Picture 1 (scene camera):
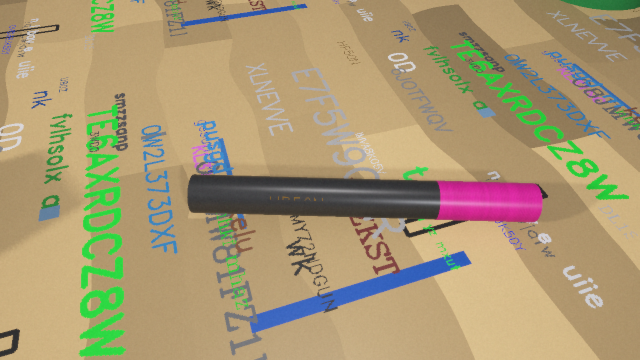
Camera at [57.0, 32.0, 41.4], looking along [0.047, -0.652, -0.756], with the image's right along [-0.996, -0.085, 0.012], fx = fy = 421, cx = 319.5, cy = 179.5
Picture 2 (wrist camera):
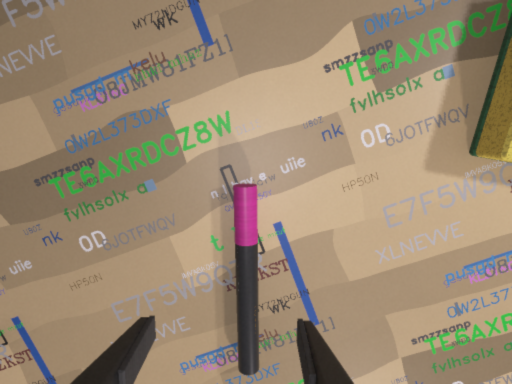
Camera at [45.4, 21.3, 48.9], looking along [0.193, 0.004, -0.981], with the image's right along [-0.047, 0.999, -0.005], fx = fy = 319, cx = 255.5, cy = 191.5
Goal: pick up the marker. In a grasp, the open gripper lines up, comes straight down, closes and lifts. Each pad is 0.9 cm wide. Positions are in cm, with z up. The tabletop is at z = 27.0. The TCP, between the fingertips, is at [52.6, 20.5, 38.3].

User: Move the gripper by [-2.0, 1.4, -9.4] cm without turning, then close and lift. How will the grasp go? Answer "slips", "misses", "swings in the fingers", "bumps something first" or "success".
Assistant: misses

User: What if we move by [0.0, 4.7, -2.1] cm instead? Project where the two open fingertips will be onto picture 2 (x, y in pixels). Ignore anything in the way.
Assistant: [279, 301] and [399, 304]

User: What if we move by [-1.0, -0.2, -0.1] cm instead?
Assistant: [152, 299] and [293, 303]
